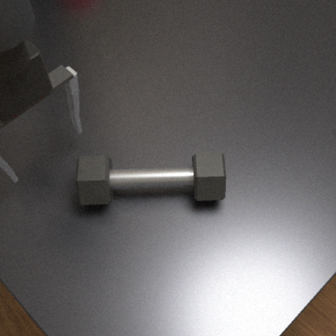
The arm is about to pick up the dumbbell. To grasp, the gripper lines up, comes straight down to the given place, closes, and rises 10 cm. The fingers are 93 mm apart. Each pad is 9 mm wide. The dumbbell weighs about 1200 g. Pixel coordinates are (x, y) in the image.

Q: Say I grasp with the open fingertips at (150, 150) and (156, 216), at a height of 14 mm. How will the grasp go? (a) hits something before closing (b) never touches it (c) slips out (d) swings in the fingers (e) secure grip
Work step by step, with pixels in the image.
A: Way in: clear.
The fingers overlap it by 27 mm from their tips.
Width at the pads: 24 mm
Once gripped, the pads press on it head-on.
Weight: about 1200 g
Center of mass: (152, 178), 1 mm horizontally from the middle of where it's gripped
The pads can hold that.
Answer: e
